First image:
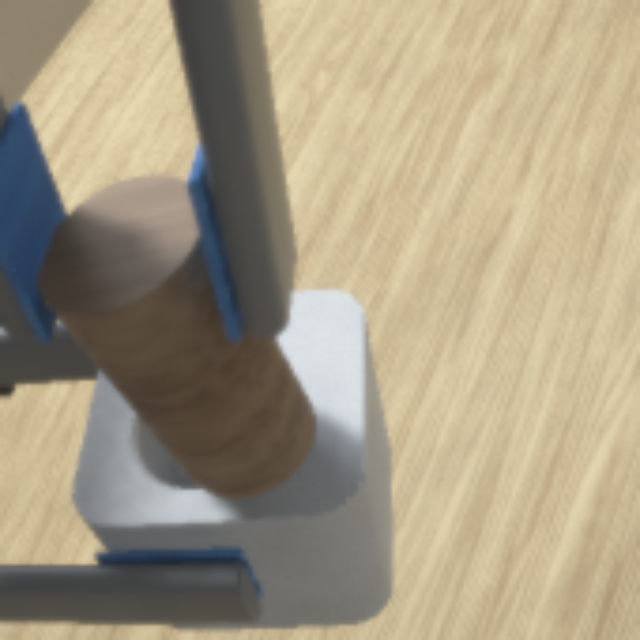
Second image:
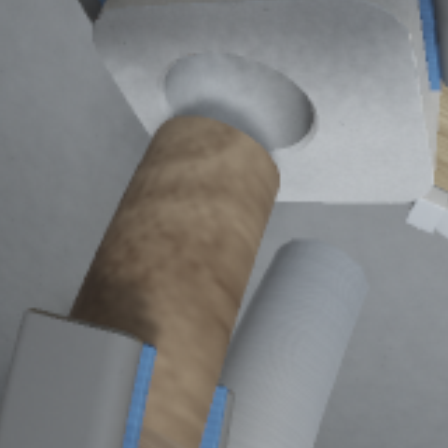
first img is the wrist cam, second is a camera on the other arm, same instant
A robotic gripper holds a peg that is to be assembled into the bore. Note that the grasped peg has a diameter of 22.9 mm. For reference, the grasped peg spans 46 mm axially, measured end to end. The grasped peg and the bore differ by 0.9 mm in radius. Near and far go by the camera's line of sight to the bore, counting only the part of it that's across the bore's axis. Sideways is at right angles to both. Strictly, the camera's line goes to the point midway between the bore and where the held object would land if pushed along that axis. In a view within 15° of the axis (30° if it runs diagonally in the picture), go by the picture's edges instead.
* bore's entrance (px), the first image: (204, 424)
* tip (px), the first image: (248, 435)
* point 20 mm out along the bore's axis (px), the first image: (168, 347)
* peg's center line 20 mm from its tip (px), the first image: (198, 363)
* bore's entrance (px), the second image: (235, 110)
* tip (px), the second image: (215, 164)
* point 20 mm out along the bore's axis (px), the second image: (204, 224)
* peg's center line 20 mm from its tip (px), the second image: (173, 266)
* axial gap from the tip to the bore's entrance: 4.0 mm
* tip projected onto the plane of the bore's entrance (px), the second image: (221, 144)
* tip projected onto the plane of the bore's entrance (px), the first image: (253, 449)

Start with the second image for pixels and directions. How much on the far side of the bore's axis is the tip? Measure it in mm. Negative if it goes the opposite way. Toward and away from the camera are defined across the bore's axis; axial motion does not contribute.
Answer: 10.8

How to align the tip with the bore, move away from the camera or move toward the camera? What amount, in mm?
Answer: toward, 10.8 mm

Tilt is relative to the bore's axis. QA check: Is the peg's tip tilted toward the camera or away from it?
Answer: The tip is tilted 4° away from the camera.

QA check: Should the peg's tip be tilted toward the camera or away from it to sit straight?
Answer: The tip should be tilted 4° toward the camera.

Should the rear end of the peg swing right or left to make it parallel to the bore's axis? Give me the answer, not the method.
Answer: right

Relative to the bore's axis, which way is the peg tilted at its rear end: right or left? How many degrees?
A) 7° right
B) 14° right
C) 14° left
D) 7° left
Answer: D

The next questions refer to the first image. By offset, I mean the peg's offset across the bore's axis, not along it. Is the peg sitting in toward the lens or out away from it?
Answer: in

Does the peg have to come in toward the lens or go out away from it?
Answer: out

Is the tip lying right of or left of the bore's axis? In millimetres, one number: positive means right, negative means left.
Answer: 5.9

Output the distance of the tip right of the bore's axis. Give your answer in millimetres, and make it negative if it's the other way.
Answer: 5.9
